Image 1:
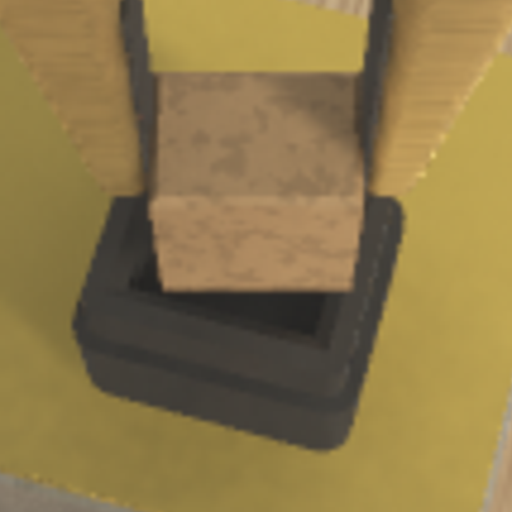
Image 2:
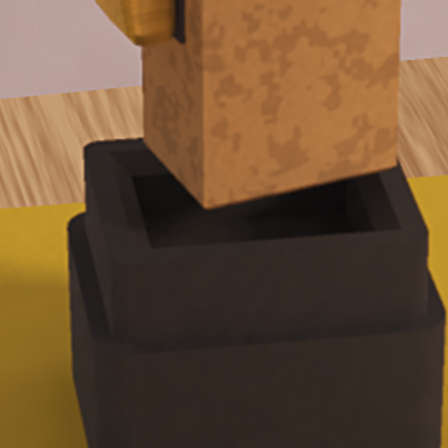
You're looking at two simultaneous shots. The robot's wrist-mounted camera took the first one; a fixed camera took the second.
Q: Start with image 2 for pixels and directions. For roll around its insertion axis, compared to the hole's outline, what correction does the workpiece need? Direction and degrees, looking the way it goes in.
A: Clockwise 16°
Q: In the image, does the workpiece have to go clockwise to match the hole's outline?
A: Yes.
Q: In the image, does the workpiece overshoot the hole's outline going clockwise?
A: No.
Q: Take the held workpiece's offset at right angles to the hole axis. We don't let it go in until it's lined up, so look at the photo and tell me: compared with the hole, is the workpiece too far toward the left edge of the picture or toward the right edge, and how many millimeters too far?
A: Toward the right edge, 2 mm
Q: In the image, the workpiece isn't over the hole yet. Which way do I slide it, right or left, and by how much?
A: Left, 2 mm
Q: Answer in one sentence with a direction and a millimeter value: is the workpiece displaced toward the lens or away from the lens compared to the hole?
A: It is displaced 1 mm away from the lens.
